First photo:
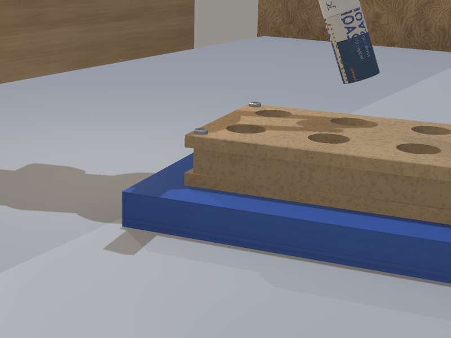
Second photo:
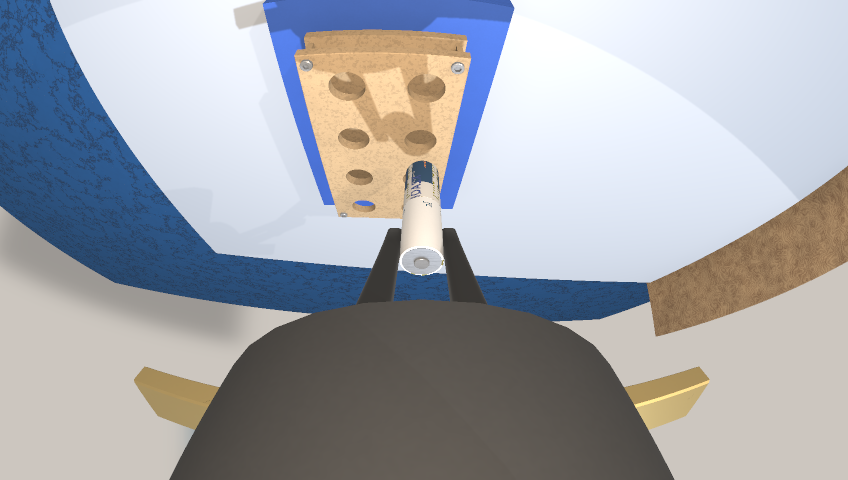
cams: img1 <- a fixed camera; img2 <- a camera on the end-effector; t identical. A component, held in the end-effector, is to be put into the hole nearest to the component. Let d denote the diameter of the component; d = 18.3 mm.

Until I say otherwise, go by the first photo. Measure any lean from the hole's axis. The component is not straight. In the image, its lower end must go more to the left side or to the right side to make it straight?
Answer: left
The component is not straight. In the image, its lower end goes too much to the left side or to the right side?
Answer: right
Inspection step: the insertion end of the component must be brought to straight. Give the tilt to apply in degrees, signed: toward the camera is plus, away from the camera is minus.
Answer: -3°
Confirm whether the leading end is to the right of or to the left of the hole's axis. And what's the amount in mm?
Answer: Right, 4.3 mm
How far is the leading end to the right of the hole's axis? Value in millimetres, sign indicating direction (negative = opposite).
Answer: 4.3
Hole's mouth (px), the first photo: (349, 121)
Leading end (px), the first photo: (361, 78)
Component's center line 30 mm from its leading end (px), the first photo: (344, 18)
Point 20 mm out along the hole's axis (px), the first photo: (352, 81)
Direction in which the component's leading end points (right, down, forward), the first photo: [0.31, 0.94, 0.16]
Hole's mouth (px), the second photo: (420, 141)
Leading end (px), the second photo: (422, 174)
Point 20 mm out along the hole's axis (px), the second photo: (420, 167)
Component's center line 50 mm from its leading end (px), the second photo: (421, 236)
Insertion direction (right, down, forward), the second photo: [0.00, -0.91, 0.41]
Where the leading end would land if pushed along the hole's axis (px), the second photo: (422, 145)
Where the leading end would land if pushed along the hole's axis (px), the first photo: (358, 121)
